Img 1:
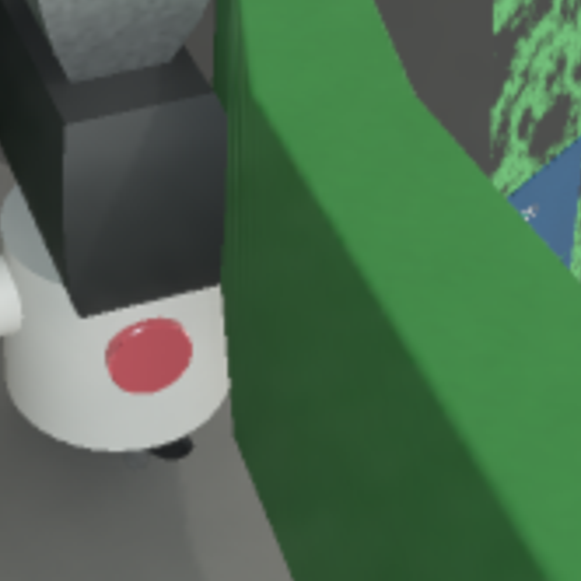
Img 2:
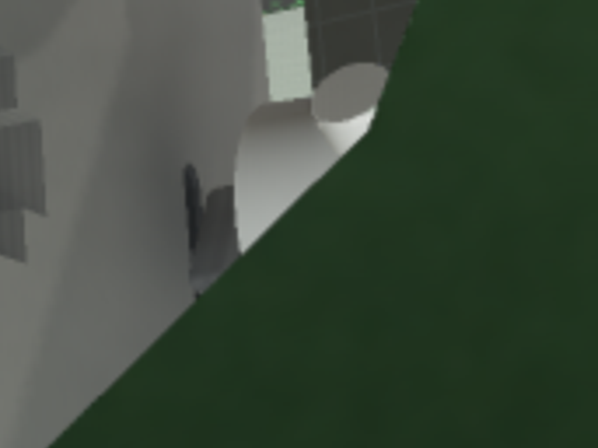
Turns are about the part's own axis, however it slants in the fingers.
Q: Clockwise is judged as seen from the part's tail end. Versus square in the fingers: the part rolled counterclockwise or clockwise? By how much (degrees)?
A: 17° counterclockwise
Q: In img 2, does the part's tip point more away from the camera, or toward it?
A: away
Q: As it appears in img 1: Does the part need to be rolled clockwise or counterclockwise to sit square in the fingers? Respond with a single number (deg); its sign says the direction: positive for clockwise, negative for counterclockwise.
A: 17
